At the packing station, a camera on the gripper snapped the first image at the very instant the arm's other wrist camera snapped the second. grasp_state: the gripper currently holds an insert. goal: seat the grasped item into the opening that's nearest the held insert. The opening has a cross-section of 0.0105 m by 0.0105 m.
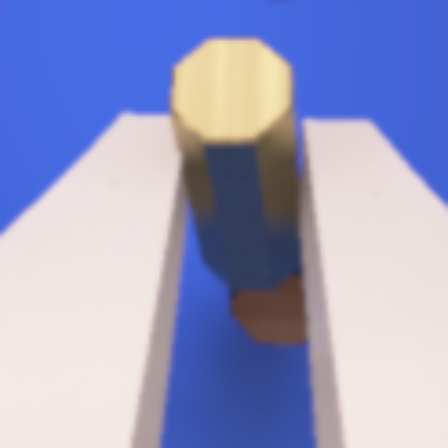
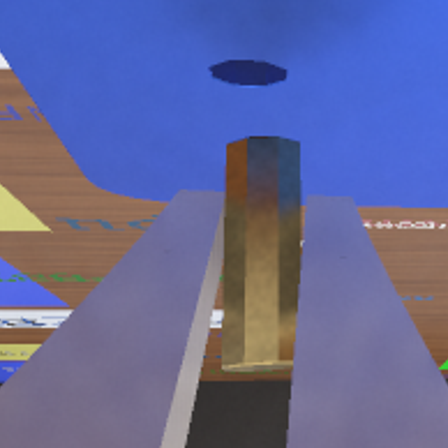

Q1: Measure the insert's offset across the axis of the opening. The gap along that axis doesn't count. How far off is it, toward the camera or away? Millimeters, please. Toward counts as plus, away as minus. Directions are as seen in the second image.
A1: -1 mm
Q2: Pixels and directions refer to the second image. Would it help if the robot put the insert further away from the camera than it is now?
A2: No
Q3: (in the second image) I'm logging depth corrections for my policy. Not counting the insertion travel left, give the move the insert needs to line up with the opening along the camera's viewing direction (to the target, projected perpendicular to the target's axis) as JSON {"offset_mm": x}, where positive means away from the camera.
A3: {"offset_mm": -1}
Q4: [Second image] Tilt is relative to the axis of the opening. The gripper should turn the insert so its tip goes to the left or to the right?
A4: So the tip goes to the right.
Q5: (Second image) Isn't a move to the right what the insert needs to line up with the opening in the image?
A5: No
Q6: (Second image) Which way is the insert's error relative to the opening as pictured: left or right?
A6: Right
